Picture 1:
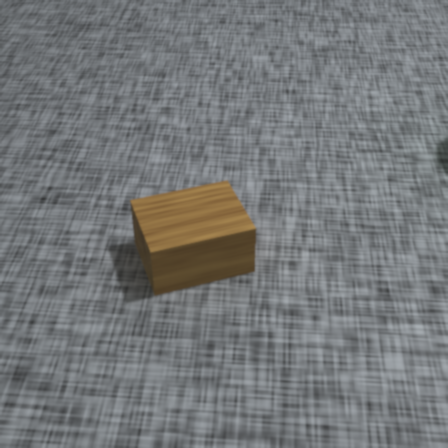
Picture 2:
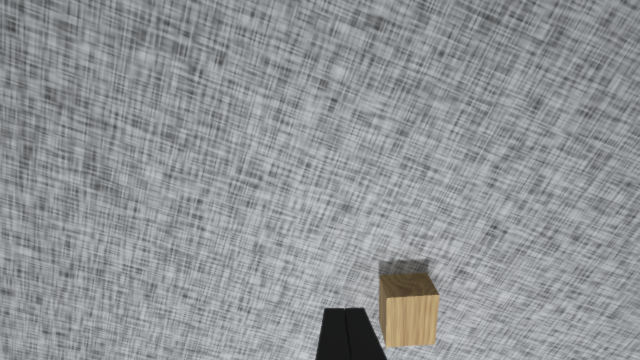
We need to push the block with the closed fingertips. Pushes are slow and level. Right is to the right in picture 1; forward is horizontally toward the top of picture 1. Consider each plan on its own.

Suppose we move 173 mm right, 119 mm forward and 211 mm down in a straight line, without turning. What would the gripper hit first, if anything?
The block

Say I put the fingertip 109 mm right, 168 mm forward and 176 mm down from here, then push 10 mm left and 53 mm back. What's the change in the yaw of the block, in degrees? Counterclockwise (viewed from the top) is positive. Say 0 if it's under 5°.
39

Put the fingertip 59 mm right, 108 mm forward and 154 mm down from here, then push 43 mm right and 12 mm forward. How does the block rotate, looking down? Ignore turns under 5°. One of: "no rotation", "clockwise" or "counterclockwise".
no rotation

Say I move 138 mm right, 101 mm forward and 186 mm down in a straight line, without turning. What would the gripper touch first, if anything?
The block

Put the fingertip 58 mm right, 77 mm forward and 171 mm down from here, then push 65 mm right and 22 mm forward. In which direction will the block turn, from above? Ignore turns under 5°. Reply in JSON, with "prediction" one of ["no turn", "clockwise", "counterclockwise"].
{"prediction": "counterclockwise"}

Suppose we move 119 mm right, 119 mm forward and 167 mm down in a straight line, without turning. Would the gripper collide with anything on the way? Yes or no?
Yes

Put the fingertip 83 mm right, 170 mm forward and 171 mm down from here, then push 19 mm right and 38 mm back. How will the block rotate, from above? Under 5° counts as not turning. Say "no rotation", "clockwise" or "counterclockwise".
counterclockwise

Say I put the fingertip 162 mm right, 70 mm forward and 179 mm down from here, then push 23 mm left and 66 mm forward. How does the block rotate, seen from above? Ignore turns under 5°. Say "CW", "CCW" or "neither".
CCW

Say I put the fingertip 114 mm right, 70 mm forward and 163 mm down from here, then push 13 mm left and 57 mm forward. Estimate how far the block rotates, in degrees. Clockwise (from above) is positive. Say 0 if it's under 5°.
43

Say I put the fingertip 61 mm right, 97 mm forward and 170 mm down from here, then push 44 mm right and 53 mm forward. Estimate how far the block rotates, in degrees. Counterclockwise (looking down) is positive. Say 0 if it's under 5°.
-36

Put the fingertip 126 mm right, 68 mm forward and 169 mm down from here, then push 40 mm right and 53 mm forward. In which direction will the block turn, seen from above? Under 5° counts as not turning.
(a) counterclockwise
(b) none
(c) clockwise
a
